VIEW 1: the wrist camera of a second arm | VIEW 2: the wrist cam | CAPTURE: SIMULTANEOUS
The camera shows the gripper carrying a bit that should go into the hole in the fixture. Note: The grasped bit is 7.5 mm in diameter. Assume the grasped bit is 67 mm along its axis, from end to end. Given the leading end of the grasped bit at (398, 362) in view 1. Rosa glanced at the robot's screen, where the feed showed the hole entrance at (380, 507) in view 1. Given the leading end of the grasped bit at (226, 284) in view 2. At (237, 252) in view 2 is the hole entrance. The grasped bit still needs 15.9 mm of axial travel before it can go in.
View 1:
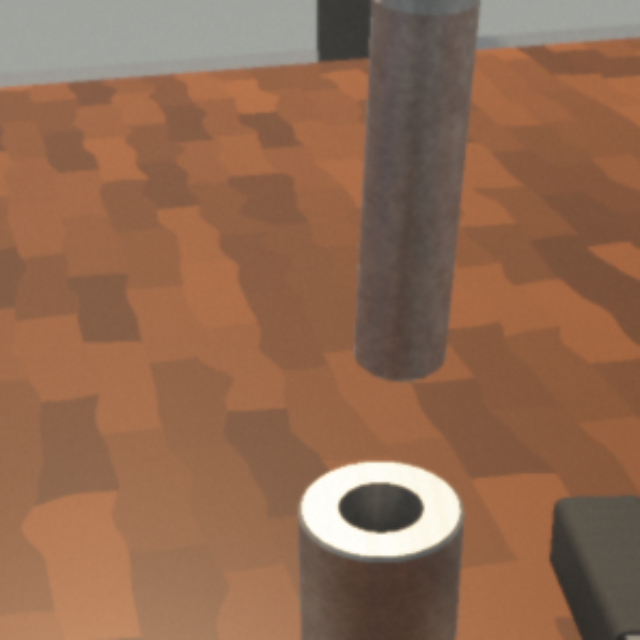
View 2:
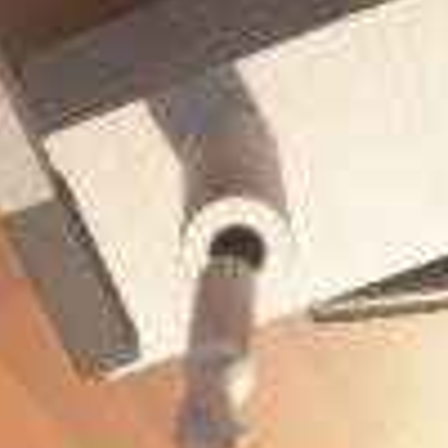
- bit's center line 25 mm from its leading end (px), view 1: (421, 59)
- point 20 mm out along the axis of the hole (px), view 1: (385, 307)
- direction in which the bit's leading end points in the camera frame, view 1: [-0.01, 0.78, 0.63]
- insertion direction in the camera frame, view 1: [0.03, 0.79, 0.61]
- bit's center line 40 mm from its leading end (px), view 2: (214, 416)
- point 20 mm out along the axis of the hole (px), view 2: (240, 305)
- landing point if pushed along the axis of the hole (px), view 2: (224, 243)
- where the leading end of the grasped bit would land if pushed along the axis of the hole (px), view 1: (394, 518)
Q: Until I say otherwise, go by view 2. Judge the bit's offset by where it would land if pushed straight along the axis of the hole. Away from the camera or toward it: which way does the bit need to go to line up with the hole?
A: away
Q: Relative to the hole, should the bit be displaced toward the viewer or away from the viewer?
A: Away from the viewer
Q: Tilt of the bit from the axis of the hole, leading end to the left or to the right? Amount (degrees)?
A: right, 2°
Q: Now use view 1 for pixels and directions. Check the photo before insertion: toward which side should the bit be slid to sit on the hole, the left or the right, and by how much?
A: The left, 1.2 mm
